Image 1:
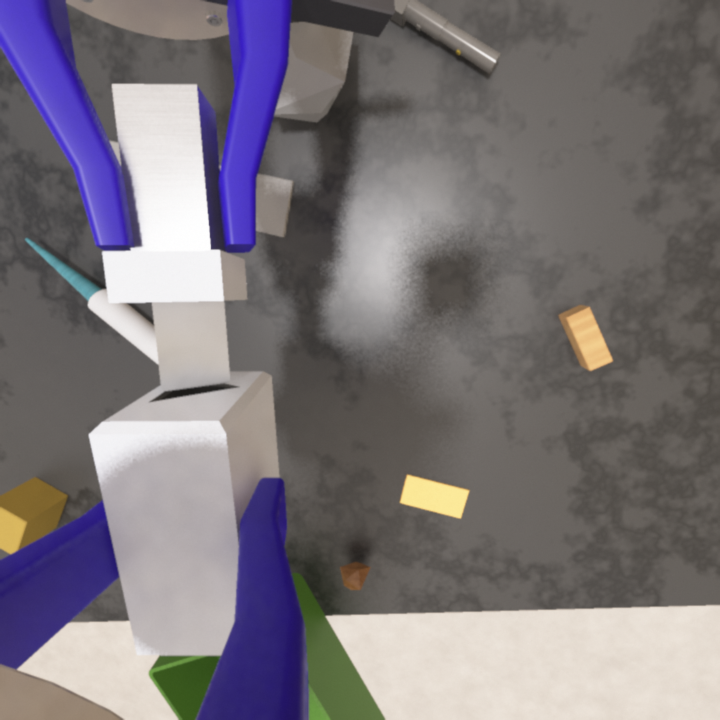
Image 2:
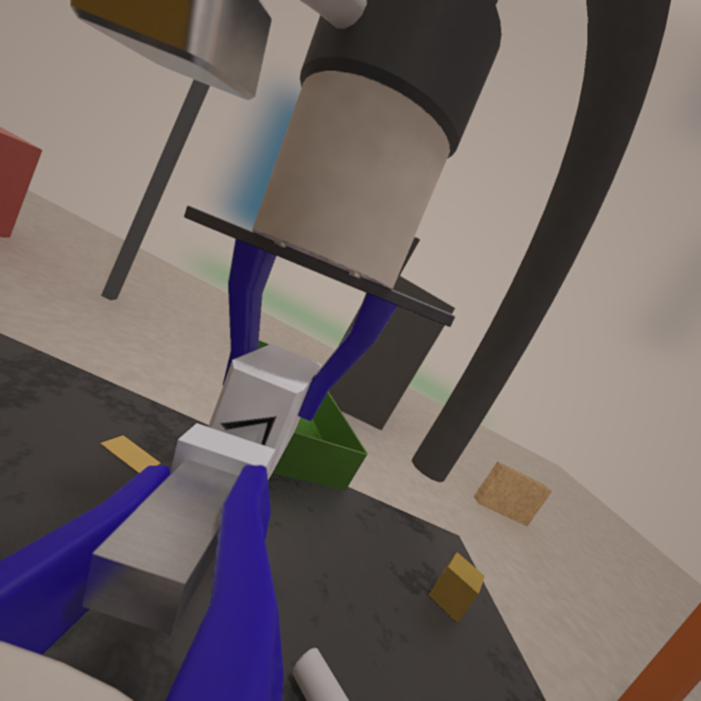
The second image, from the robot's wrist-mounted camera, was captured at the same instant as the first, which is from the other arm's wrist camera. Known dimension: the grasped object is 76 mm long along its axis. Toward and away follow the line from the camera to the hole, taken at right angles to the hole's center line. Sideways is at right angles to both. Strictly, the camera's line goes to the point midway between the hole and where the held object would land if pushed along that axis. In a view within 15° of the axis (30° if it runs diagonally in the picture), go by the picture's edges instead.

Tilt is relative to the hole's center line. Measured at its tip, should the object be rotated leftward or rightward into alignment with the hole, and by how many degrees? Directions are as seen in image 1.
Rightward, 2°

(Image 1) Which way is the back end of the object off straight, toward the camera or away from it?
Away from the camera, by 5°.

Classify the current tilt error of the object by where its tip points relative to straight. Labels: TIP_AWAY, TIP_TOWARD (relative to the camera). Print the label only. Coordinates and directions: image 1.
TIP_TOWARD
